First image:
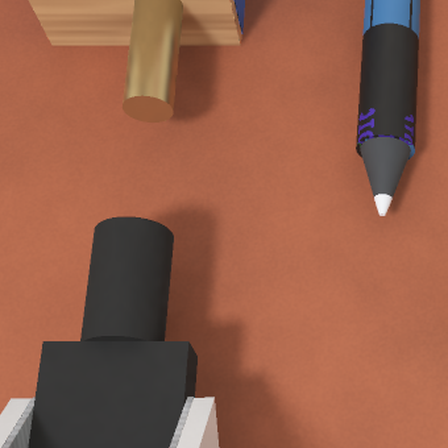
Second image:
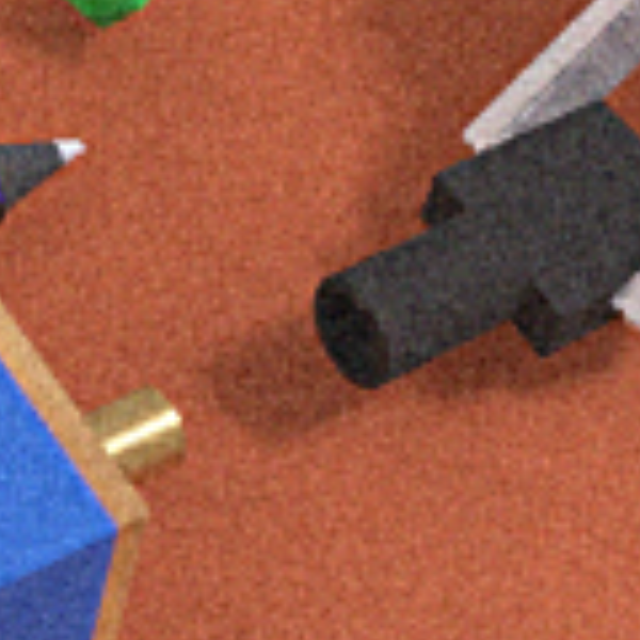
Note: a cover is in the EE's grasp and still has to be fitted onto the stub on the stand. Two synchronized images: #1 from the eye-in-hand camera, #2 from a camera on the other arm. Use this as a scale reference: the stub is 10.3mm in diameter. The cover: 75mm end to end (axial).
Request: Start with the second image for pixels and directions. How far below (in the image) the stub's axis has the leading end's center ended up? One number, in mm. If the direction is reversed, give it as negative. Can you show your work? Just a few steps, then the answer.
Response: Leading end at (348, 334), stub at (162, 425)
Gap along the axis ≈ 28.3 mm
Pushed straight on, it lands at (162, 425)
Its miss has a component of 0.0 px toward the top of the picture
Scale that way ≈ 8.5 px/mm
Offset = 0.0 / 8.5 = 0.0 mm
So: 0.0
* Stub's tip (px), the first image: (147, 109)
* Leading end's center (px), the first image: (134, 232)
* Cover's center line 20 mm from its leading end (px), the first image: (124, 328)
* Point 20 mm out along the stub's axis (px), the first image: (138, 195)
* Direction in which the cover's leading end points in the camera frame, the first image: [-0.01, -0.92, 0.39]
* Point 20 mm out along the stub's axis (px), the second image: (296, 360)
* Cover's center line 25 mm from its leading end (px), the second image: (493, 262)
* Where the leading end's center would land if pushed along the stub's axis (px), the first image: (147, 109)
